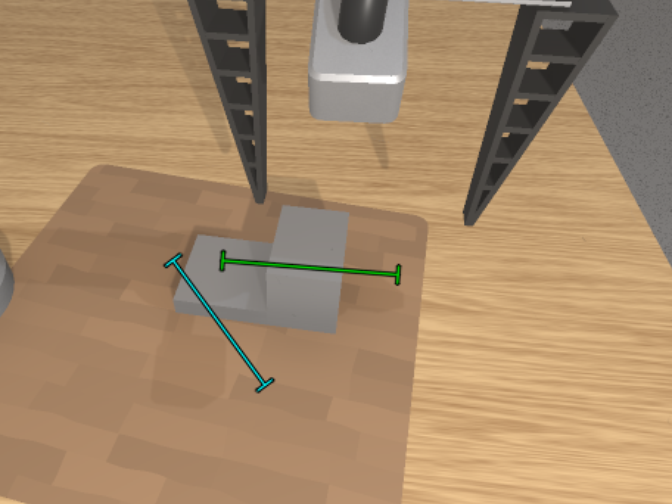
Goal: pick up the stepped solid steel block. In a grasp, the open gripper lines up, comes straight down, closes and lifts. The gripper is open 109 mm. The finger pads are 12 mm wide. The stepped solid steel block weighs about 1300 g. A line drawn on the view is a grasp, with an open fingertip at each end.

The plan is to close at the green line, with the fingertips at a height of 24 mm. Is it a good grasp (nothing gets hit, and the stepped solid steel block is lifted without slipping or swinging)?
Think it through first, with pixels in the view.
Open fingertips: [222, 260] and [398, 274]
Way in: clear.
The fingers overlap it by 24 mm from their tips.
Width at the pads: 42 mm
Once gripped, the pads press on it head-on.
Weight: about 1300 g
Center of mass: [286, 270], 14 mm horizontally from the middle of where it's gripped
The pads can hold that.
Answer: Yes
